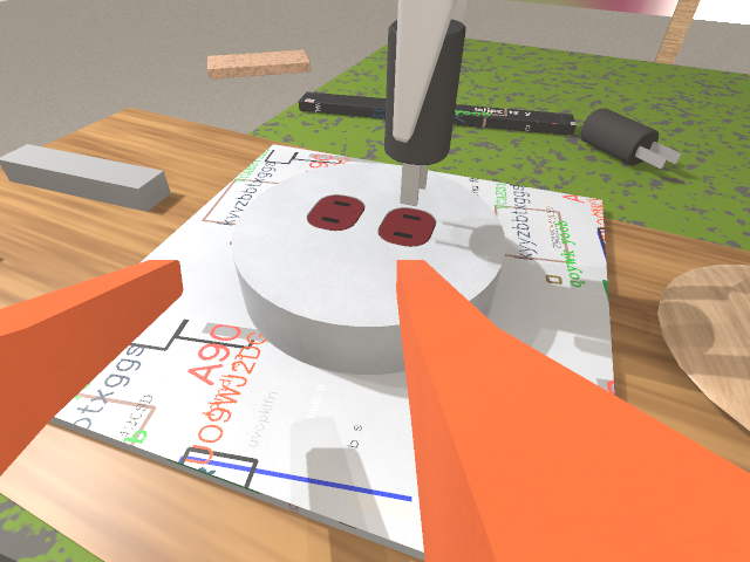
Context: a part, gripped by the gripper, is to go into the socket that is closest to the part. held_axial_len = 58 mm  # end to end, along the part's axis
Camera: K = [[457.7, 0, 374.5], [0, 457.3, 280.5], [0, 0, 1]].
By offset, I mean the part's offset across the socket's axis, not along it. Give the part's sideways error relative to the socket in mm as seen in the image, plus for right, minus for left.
+1.3 mm

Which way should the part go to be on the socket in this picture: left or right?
left

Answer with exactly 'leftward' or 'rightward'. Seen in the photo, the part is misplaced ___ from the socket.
rightward
